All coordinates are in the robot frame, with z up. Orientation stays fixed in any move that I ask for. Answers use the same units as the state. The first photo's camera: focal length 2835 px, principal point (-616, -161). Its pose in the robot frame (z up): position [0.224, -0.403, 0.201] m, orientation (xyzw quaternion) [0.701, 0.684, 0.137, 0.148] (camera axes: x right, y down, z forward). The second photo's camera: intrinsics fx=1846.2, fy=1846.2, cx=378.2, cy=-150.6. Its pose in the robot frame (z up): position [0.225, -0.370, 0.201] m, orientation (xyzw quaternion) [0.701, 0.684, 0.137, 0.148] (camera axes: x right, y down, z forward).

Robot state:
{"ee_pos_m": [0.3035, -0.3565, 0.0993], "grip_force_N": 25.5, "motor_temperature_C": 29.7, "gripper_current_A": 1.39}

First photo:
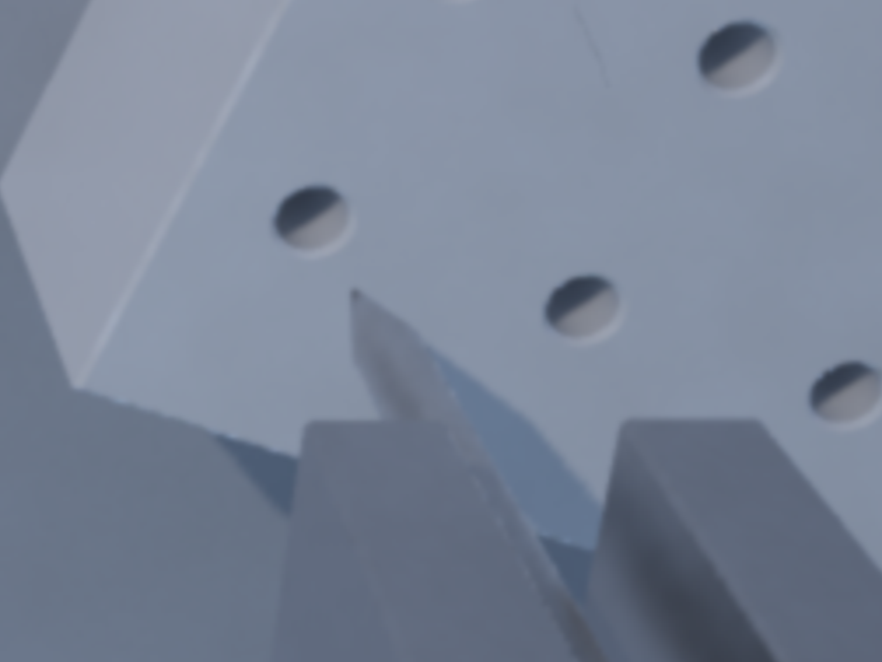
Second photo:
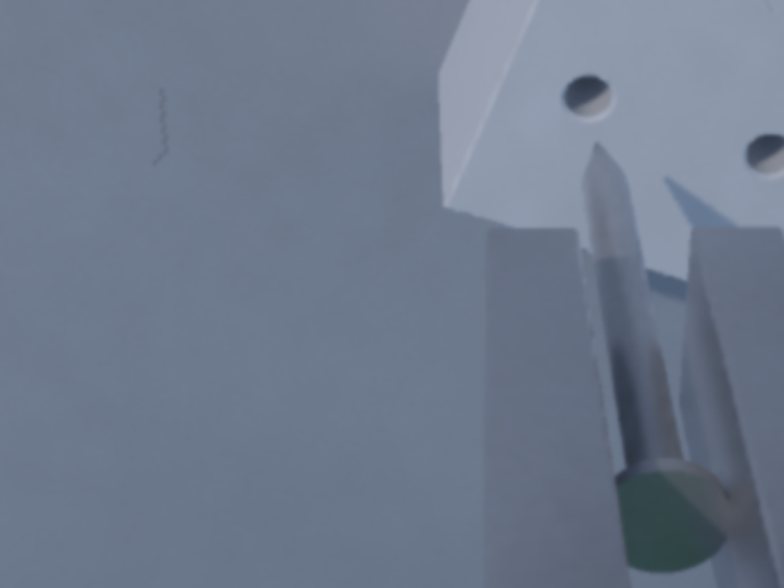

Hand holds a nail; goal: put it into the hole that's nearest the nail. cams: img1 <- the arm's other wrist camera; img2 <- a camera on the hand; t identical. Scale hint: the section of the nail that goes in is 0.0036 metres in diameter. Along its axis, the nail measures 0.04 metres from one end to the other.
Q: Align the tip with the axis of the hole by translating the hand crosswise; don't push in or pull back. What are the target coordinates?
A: [0.3035, -0.3565, 0.0993]
